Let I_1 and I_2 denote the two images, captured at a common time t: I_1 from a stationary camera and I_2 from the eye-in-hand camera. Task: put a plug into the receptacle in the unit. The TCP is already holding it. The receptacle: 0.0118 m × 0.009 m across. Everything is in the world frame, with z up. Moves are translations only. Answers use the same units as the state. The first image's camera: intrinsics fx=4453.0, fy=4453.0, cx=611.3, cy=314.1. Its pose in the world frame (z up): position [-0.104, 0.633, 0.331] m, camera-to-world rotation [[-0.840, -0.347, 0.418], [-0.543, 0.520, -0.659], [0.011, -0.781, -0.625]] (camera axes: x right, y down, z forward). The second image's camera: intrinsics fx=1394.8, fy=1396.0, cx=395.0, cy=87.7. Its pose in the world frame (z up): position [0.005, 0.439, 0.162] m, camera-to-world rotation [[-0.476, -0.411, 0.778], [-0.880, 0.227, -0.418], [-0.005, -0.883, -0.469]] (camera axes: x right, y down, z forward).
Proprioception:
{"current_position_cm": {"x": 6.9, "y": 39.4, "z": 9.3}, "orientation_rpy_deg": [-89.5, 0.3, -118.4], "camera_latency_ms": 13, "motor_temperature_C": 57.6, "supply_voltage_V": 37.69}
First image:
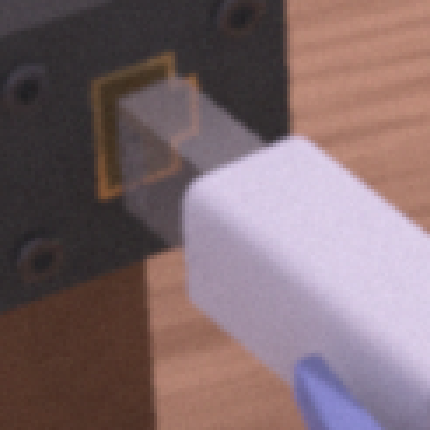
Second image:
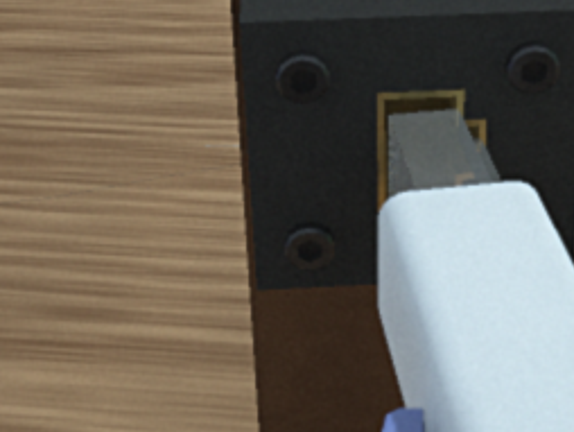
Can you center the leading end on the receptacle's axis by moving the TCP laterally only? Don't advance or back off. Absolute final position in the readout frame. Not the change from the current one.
{"x": 6.9, "y": 39.4, "z": 9.3}
